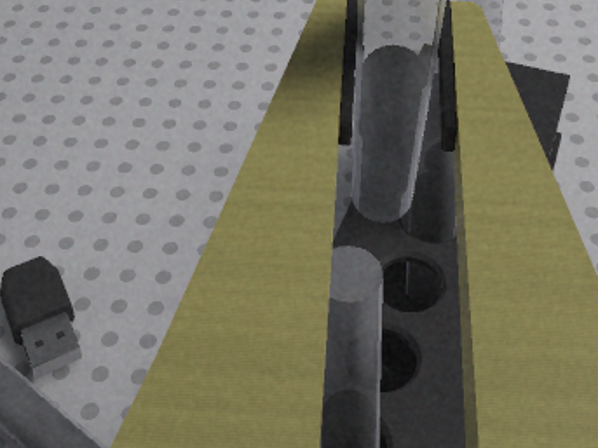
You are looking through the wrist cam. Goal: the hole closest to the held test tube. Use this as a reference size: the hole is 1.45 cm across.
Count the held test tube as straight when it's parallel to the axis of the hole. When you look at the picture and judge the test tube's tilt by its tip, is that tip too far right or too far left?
The tip is too far left.
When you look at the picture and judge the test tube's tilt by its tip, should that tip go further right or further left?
The tip should go further right.
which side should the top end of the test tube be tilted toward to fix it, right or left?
left
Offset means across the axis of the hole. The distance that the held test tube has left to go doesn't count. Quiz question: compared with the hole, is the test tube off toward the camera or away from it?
Away from it
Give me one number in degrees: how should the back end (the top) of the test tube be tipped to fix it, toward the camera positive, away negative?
-23°
